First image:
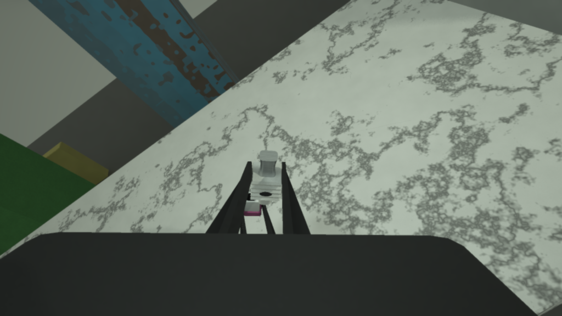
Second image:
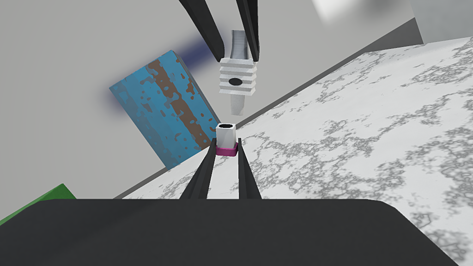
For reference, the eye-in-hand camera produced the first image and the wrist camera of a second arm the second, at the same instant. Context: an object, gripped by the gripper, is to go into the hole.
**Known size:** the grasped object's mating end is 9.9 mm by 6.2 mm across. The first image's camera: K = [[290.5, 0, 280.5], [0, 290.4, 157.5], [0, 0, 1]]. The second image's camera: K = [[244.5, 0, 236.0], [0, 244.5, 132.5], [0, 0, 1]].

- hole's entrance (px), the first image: (251,196)
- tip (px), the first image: (264,201)
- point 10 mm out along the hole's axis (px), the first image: (250,191)
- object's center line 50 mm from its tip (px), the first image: (268,160)
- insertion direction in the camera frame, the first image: [-0.03, 0.61, 0.79]
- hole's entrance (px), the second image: (225,125)
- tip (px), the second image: (236,114)
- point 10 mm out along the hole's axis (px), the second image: (225,114)
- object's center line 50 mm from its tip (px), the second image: (240,38)
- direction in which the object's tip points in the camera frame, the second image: [-0.05, 0.93, 0.36]
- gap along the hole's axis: 16 mm
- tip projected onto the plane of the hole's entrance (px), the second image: (237,133)
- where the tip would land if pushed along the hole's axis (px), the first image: (264,210)
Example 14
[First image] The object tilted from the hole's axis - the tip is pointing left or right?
left
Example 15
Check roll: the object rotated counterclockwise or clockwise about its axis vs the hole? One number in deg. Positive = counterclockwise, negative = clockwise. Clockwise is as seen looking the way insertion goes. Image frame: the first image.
-1
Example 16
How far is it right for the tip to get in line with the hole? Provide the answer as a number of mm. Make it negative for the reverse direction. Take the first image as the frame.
-11
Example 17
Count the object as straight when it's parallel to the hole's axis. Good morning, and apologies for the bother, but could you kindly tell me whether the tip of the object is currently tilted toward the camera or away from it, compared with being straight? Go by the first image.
Toward
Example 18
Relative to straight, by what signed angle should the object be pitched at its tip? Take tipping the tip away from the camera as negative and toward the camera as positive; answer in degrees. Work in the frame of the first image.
-4°
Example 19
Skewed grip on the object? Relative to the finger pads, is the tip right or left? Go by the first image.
left
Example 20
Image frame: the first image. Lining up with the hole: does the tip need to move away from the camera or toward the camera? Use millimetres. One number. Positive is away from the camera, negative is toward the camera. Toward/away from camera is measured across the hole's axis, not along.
14
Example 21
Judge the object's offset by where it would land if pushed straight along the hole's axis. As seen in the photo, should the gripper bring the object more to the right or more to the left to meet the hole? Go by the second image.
It should bring it more to the left.
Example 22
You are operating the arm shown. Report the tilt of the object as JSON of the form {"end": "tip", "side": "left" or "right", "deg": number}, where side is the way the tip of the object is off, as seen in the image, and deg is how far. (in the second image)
{"end": "tip", "side": "left", "deg": 5}
